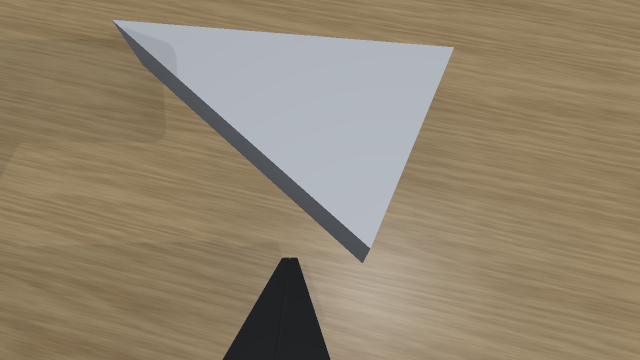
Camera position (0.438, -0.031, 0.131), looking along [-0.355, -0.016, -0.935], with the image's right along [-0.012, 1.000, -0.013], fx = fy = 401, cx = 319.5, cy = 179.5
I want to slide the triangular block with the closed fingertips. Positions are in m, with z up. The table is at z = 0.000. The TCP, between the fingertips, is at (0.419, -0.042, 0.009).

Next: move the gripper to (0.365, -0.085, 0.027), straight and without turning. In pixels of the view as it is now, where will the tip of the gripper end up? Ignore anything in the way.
(151, 76)

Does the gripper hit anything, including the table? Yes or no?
No

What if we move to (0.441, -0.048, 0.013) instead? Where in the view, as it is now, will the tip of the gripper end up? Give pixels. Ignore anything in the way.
(261, 341)

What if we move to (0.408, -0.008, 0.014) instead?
(403, 225)

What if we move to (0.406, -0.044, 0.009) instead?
(284, 220)

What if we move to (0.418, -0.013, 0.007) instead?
(385, 260)
